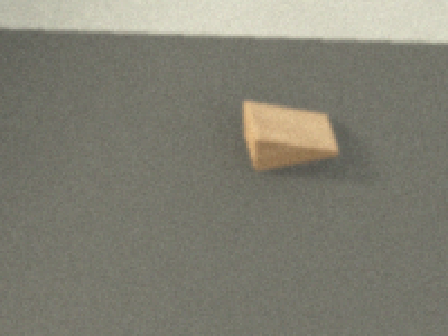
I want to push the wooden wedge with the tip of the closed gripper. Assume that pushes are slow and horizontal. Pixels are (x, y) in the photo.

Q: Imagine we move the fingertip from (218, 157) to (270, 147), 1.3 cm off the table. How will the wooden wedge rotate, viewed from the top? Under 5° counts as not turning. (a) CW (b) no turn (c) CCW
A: c
